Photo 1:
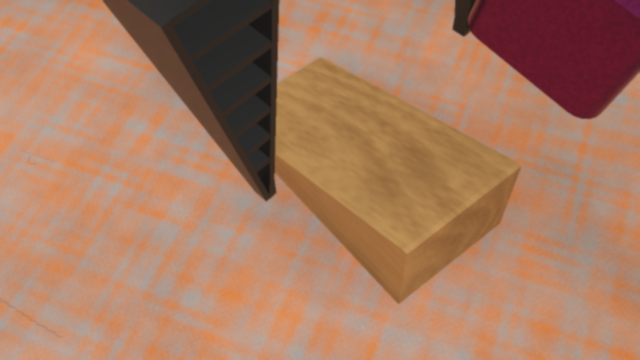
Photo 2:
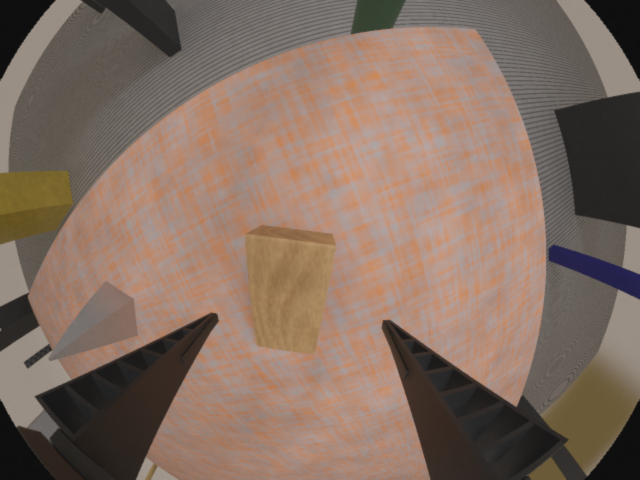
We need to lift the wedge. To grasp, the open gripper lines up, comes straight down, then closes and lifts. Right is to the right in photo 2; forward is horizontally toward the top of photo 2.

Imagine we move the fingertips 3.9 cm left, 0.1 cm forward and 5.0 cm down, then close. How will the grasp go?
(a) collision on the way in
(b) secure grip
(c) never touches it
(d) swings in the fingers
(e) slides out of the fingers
a

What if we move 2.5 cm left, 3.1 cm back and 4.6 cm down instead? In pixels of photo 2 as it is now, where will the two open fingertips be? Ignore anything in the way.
(219, 318) and (329, 326)

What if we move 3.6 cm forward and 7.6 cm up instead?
(78, 332) and (499, 368)

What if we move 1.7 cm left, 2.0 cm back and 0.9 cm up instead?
(194, 351) and (349, 365)

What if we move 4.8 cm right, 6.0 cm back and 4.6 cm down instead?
(311, 353) and (413, 348)

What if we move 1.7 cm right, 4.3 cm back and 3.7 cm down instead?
(270, 342) and (385, 343)

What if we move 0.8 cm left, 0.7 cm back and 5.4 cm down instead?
(238, 289) and (352, 293)

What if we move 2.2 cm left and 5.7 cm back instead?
(207, 381) and (335, 395)
